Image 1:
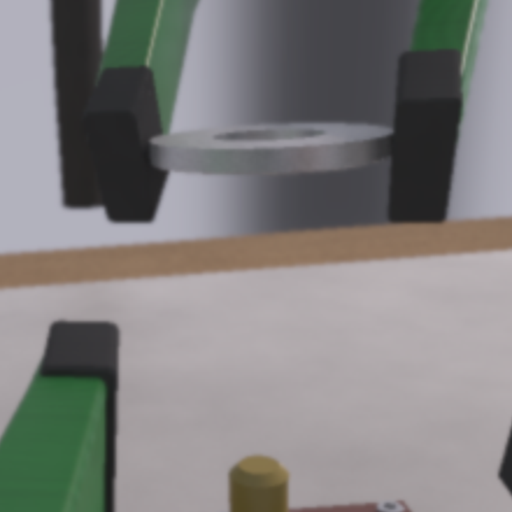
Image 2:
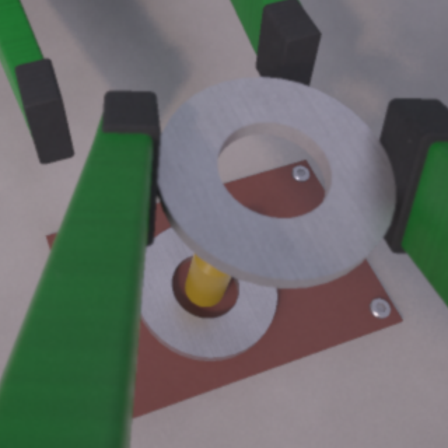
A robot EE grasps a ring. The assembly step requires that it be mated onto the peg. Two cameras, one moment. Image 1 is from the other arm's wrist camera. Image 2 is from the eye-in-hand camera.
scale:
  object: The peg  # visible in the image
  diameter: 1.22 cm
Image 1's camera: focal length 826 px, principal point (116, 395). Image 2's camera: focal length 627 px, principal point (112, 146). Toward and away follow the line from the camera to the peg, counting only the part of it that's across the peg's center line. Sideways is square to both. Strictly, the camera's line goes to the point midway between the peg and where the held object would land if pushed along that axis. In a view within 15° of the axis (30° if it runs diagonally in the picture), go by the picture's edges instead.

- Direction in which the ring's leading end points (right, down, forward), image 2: [-0.01, 0.56, 0.83]
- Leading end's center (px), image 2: (269, 179)
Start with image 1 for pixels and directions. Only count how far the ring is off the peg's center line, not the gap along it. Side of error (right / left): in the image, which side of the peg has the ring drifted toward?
Right
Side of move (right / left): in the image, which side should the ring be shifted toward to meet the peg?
Left
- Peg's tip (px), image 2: (216, 253)
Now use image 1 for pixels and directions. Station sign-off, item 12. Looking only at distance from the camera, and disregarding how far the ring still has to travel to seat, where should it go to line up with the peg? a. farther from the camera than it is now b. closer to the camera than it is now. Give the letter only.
b
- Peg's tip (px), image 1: (258, 464)
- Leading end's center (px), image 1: (268, 158)
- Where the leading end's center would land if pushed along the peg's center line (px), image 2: (221, 292)
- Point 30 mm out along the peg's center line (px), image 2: (235, 201)
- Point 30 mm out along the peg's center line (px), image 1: (260, 322)
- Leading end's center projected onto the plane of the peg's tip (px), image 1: (264, 440)
